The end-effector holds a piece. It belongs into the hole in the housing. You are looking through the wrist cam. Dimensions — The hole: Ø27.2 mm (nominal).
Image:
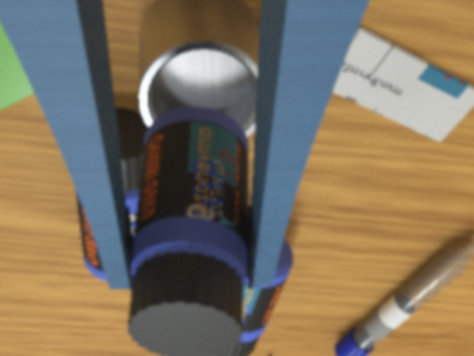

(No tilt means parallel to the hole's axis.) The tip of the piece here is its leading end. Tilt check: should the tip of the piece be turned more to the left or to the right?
left
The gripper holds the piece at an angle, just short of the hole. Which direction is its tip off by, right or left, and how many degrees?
Right, 6 degrees
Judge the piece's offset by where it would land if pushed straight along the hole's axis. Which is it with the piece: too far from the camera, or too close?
Too close to the camera, 2.5 mm.
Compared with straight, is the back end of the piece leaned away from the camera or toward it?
Away from the camera
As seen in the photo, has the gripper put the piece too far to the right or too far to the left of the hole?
It has put it too far to the left.
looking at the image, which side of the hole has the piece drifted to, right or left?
left
